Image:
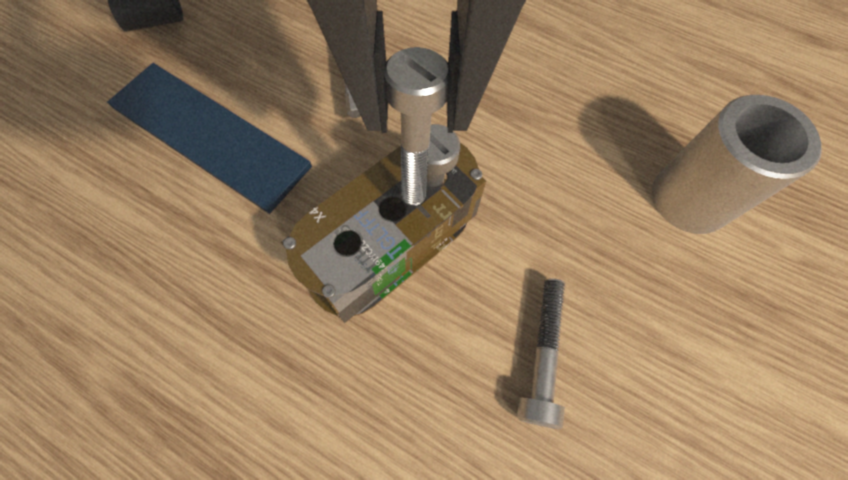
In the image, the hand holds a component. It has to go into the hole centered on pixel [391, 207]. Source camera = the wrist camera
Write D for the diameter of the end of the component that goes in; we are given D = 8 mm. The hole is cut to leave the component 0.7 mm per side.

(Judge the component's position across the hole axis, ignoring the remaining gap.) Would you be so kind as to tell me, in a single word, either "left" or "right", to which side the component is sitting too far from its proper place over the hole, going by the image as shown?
right
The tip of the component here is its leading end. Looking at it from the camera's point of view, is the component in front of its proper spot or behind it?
front
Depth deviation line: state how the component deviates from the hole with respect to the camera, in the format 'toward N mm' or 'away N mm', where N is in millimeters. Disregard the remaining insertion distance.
toward 1 mm
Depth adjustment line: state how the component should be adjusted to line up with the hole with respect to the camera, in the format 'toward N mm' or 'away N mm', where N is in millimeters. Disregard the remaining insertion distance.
away 1 mm
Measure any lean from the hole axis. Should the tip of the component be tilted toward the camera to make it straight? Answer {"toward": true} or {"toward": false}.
{"toward": false}
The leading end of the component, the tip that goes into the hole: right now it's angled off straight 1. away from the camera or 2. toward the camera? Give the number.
2
